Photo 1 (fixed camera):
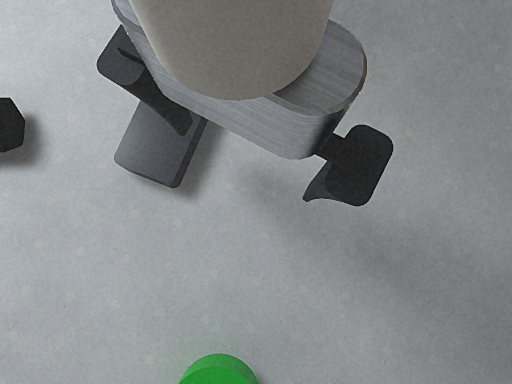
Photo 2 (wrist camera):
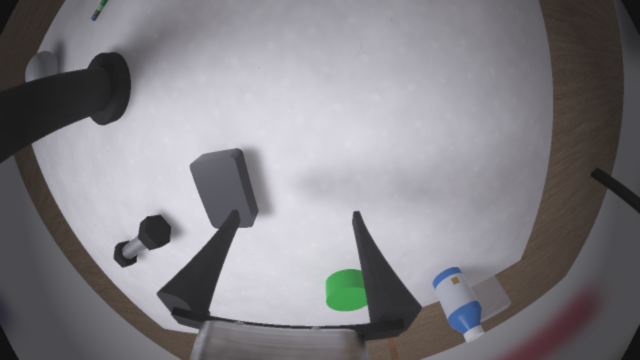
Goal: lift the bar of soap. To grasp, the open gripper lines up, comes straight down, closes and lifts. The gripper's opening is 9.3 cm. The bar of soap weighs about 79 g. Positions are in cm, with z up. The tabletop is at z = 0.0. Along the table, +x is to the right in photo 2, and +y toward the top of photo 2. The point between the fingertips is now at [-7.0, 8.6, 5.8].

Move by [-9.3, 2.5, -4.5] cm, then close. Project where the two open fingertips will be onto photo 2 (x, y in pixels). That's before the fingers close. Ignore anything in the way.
[172, 169] and [249, 168]

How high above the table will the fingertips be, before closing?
1.3 cm

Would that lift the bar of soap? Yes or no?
Yes

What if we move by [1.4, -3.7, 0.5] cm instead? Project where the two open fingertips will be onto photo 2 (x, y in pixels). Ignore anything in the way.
[261, 253] and [365, 253]

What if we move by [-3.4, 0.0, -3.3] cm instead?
[218, 195] and [311, 197]

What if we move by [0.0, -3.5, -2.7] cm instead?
[253, 228] and [345, 229]

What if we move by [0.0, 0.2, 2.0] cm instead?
[231, 228] and [356, 230]
